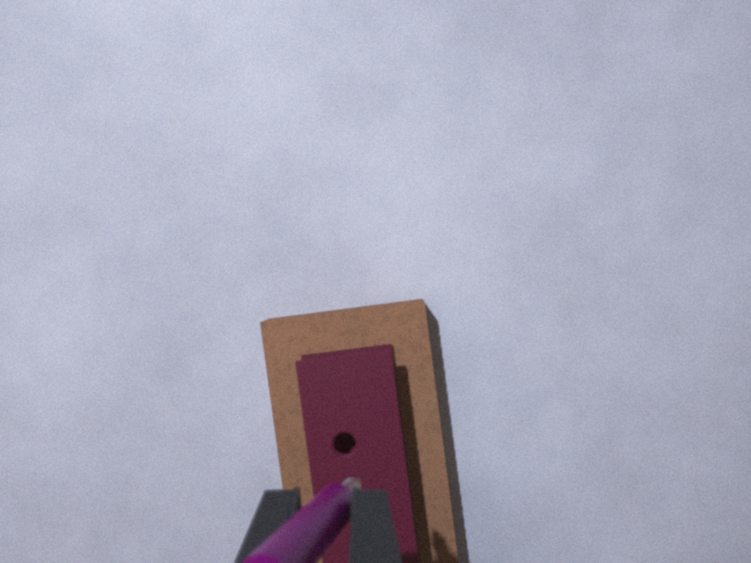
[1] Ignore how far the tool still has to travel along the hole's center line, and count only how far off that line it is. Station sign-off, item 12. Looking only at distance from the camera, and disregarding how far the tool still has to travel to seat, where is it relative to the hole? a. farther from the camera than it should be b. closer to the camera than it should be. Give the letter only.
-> b

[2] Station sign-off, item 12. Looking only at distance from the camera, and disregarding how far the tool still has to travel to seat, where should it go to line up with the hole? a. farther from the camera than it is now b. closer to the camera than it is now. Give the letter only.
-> a

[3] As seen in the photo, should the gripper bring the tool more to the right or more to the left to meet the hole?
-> It should bring it more to the left.

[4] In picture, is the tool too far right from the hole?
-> Yes

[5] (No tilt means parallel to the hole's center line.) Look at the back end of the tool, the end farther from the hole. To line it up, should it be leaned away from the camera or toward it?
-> Away

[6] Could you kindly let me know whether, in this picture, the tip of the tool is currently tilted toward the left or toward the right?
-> The tip is tilted toward the right.

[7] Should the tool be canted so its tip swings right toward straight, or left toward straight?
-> Left
